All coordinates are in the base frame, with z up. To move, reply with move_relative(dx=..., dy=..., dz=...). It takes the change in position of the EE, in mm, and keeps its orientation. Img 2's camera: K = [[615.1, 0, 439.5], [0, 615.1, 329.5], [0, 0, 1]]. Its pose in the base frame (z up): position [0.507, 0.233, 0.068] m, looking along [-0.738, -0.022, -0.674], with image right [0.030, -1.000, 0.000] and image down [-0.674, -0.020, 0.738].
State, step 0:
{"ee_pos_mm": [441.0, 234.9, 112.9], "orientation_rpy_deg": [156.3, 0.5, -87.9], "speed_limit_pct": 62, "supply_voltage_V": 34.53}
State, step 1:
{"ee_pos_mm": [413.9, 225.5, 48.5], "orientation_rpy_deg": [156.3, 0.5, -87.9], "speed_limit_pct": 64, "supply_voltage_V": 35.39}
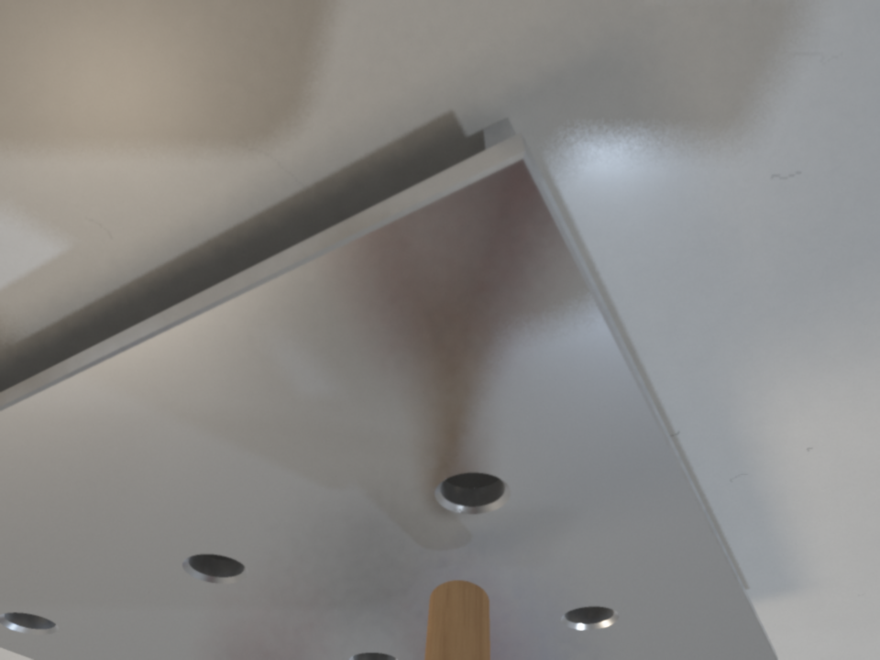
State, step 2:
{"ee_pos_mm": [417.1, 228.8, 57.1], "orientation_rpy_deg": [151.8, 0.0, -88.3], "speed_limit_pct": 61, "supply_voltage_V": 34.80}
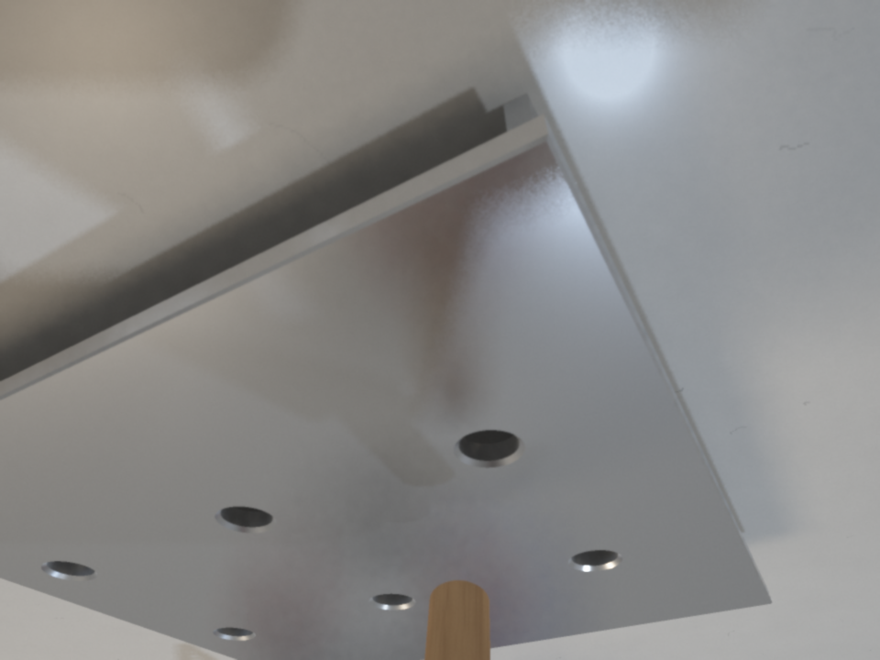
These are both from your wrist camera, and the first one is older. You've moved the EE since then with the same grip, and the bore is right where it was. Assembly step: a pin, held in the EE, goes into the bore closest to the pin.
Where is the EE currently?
[417.1, 228.8, 57.1]
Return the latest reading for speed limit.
61%
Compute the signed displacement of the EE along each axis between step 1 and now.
[3.2, 3.3, 8.6]
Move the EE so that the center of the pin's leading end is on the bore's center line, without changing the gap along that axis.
move_relative(dx=15.3, dy=-4.3, dz=0.0)
